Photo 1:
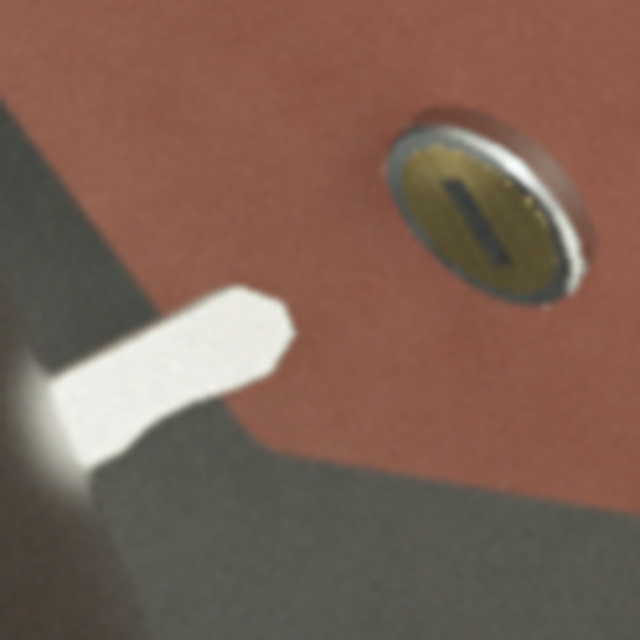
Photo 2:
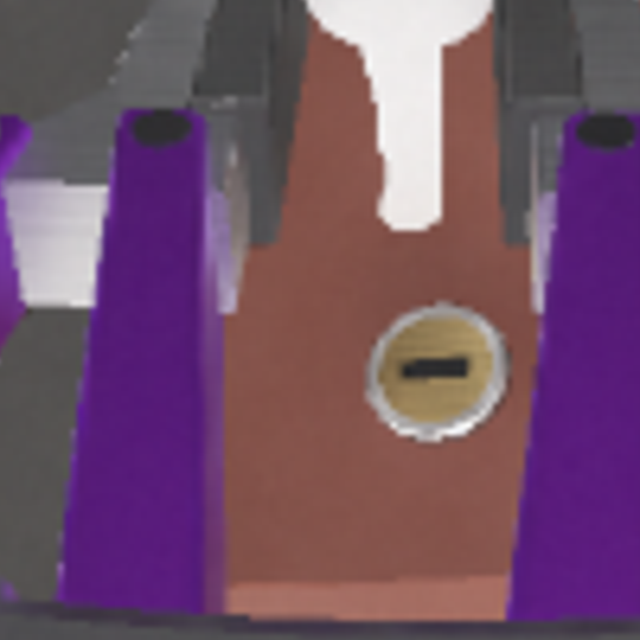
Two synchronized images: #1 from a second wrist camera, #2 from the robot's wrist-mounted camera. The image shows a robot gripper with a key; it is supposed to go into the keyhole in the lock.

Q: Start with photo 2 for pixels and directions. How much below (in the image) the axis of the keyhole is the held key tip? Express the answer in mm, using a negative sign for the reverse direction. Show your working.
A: Tip at x=407, y=223, keyhole at x=434, y=368
Gap along the axis ≈ 10.9 mm
Pushed straight in, it lands at x=433, y=262
Its miss has a component of 106.2 px toward the top of the picture
Scale that way ≈ 7.36 px/mm
Offset = 106.2 / 7.36 = 14.4 mm
So: -14.4
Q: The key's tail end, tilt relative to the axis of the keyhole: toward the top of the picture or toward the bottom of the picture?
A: Up
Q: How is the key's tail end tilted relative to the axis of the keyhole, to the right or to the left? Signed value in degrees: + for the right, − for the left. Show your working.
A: Tip at x=407, y=223
30 mm back along its center line: x=401, y=60
If it were straight, that would be at x=320, y=92
The difference has a component of 76.3 px to the right
At about 9.29 px/mm, that's 76.3 / 9.29 = 8.2 mm
Its tail end leans asin(8.2 / 30) = 16° that way, so its tip points to the left
So: 16
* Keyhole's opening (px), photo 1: x=477, y=221
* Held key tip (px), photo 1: x=279, y=318
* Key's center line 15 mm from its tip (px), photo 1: x=120, y=403
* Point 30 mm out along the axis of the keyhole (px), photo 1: x=224, y=510
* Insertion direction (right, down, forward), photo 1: [0.70, -0.65, 0.31]
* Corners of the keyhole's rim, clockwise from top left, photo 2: x=400, y=361, x=470, y=355, x=469, y=375, x=399, y=381
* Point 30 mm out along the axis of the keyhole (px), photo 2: x=352, y=263
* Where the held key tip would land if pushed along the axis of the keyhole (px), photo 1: x=360, y=228
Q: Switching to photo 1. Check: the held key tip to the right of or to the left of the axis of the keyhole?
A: Left
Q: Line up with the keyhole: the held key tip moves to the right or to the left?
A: Right
